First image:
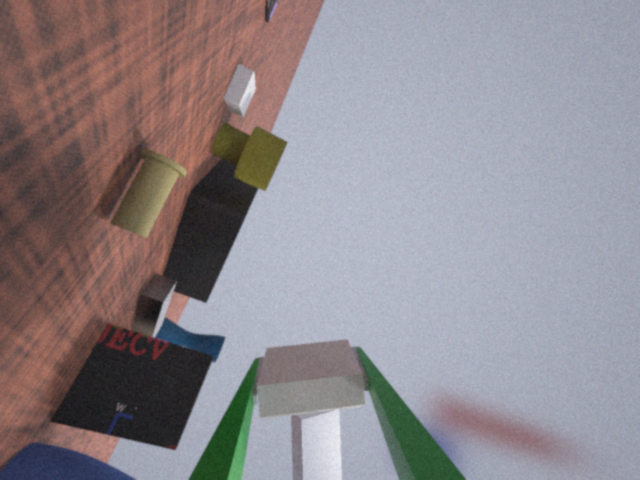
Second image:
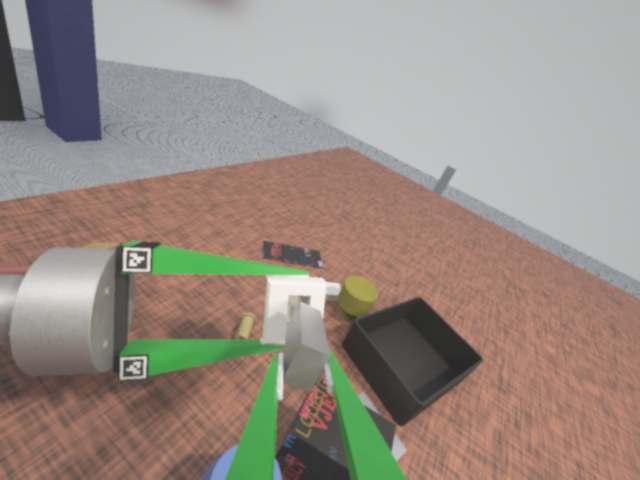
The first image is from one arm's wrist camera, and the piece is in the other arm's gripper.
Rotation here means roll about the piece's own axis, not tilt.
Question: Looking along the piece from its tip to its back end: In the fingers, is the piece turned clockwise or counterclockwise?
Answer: Counterclockwise
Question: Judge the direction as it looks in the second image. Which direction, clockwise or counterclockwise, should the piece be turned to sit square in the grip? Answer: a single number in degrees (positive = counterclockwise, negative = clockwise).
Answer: 31
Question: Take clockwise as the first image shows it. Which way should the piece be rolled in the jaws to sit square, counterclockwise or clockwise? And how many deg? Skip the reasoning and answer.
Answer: 31 degrees clockwise
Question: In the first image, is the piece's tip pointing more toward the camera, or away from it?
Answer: Toward
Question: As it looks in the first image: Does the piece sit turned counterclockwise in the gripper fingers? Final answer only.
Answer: Yes
